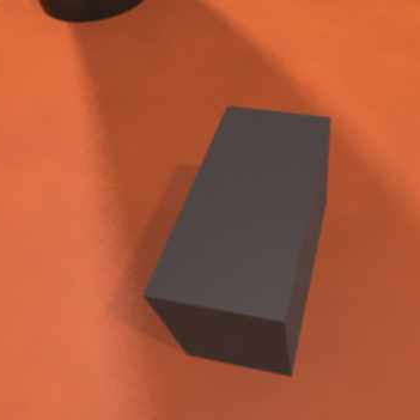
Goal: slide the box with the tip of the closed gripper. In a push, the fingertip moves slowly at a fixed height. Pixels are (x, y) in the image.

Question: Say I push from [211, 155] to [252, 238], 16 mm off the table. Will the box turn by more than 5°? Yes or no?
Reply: Yes
